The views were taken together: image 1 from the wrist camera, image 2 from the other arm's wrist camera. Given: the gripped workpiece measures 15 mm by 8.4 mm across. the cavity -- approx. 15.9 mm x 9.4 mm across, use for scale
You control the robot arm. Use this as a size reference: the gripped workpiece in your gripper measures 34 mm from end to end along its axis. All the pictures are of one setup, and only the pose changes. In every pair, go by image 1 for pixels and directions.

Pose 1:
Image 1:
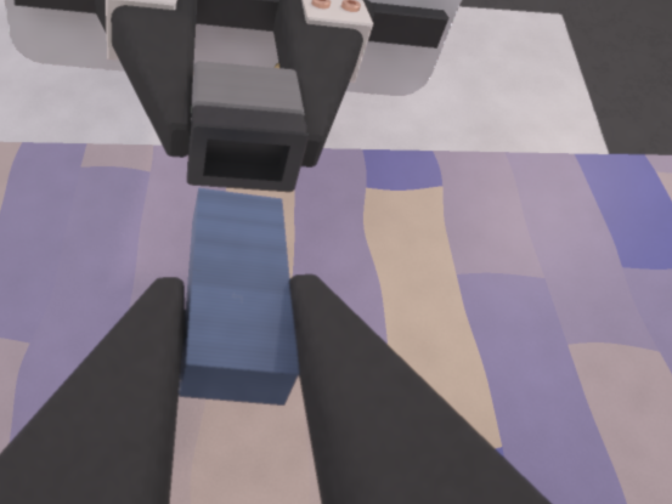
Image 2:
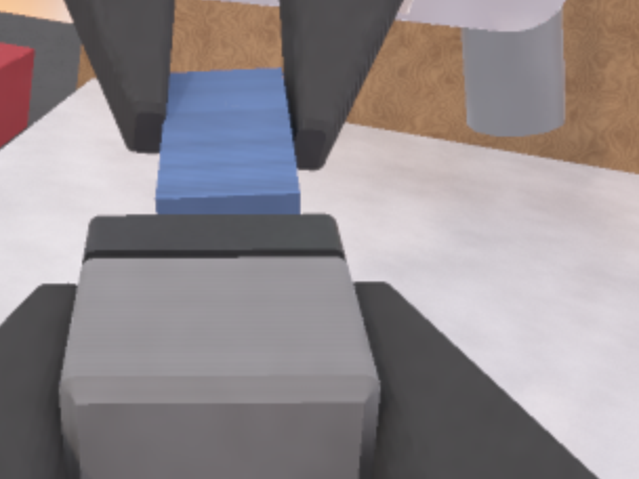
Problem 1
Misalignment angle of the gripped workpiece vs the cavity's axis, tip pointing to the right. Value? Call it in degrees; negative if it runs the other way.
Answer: 1

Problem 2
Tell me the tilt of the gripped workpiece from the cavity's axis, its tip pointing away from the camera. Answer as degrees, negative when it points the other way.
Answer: 1
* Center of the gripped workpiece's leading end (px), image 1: (236, 209)
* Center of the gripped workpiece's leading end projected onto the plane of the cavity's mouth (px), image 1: (234, 165)

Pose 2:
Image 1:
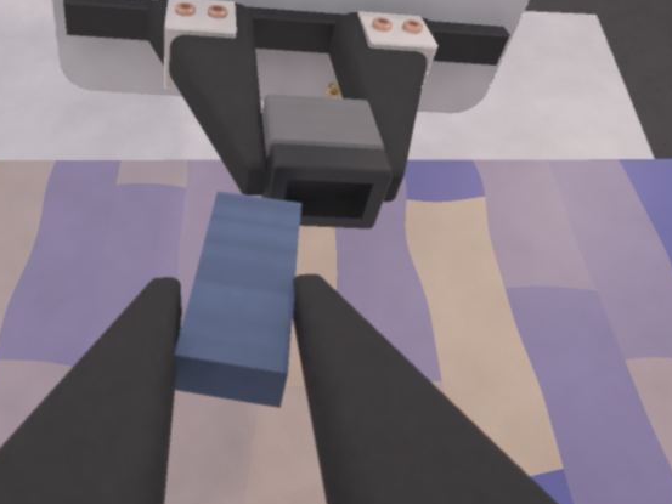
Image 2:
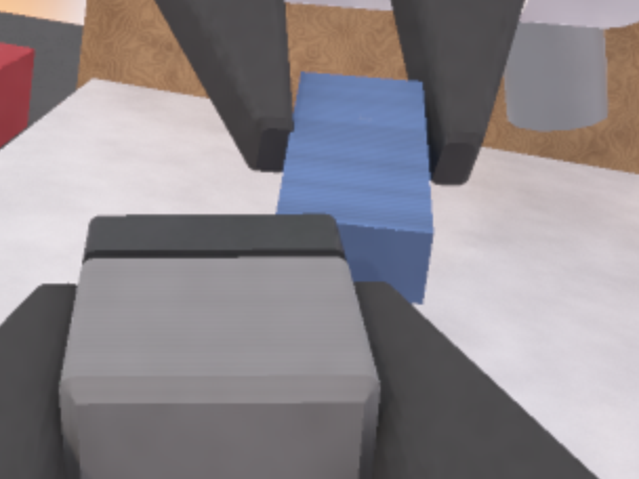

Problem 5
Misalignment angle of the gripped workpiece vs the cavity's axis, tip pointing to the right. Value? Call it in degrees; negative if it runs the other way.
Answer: 9

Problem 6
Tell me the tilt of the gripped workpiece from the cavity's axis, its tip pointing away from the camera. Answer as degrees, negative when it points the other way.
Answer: 5
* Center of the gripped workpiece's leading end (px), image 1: (256, 214)
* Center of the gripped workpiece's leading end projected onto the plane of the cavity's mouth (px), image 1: (255, 197)

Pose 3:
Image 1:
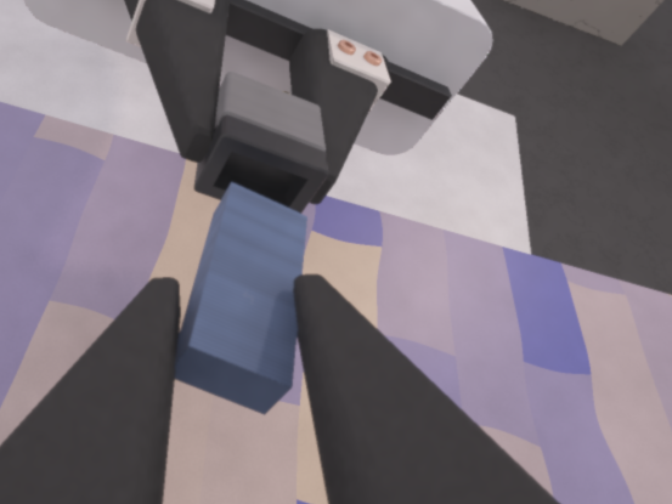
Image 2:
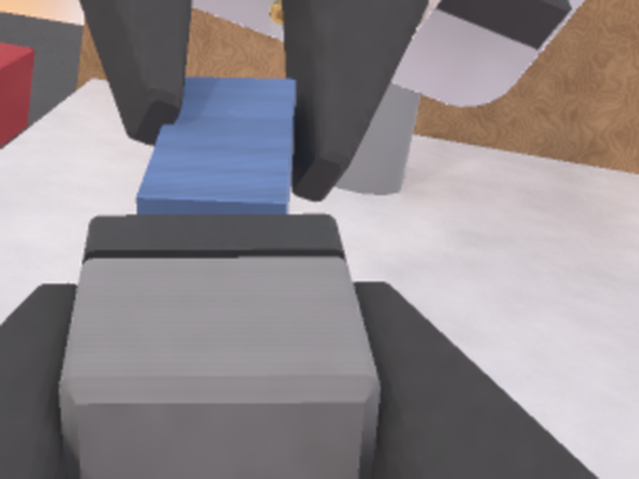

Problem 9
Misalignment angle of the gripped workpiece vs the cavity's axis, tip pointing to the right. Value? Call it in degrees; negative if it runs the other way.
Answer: 7

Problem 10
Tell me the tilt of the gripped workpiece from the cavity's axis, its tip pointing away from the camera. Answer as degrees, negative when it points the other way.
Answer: 2
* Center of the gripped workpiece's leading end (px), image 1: (259, 214)
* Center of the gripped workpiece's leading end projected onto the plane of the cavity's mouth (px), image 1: (260, 183)

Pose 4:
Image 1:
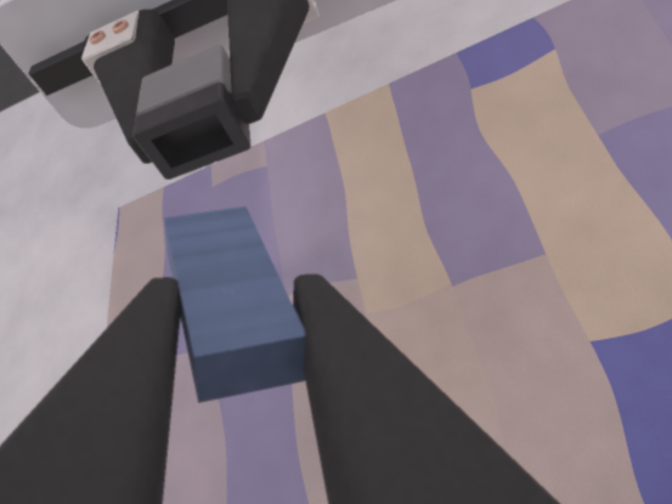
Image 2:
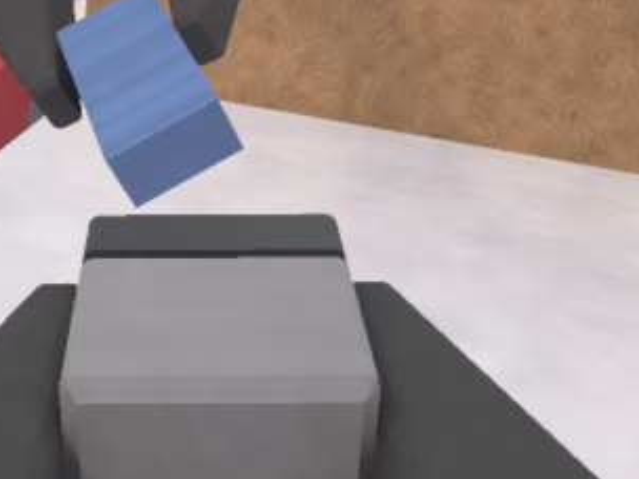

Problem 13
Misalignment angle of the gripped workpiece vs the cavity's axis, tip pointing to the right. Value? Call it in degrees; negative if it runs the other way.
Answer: -10

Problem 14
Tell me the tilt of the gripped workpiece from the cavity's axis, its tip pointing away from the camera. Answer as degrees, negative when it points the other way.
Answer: 15
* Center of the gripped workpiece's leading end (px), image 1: (206, 231)
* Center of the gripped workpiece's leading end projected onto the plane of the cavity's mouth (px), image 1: (208, 137)

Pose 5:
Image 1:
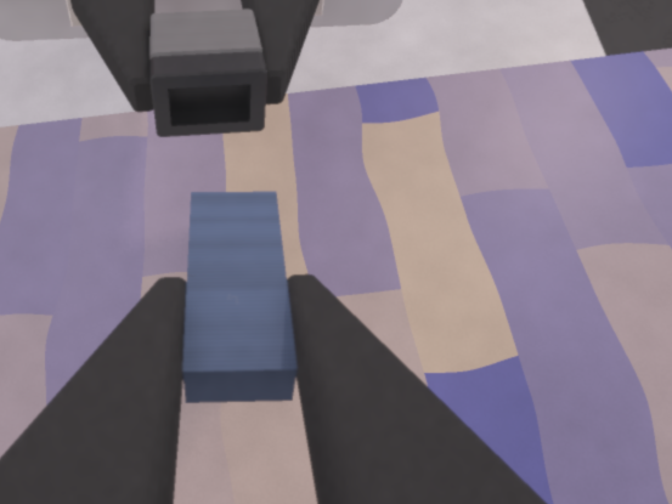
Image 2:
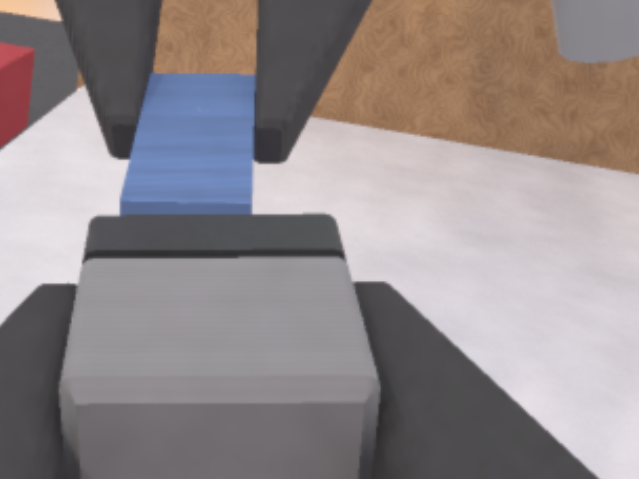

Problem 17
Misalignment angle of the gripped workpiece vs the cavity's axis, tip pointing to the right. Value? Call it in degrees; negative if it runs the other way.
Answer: 4

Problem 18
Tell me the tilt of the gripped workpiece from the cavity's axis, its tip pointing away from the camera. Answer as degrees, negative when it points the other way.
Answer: 4
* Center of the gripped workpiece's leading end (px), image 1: (233, 208)
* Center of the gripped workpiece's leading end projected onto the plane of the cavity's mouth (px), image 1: (223, 131)

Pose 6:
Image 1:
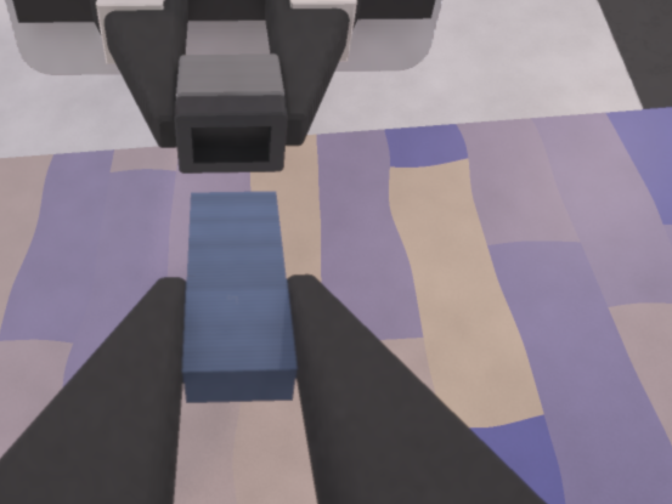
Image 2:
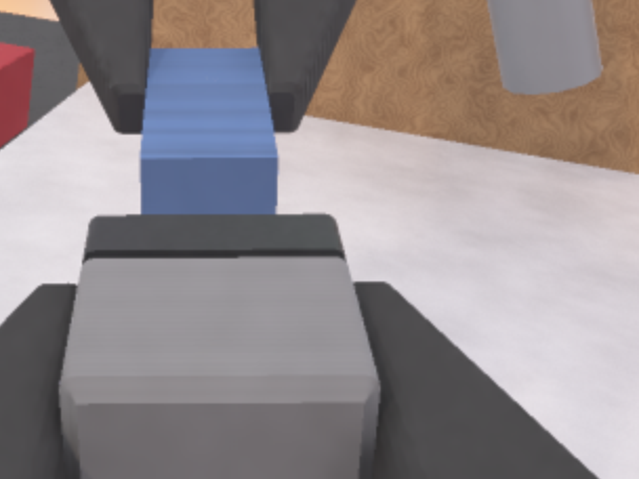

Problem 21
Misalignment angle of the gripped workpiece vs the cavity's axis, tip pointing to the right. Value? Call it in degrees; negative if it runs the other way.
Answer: 0

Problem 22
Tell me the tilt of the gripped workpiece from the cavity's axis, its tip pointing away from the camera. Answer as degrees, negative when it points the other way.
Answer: 0
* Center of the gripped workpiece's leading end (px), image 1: (233, 208)
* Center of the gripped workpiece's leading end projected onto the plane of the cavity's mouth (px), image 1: (231, 145)
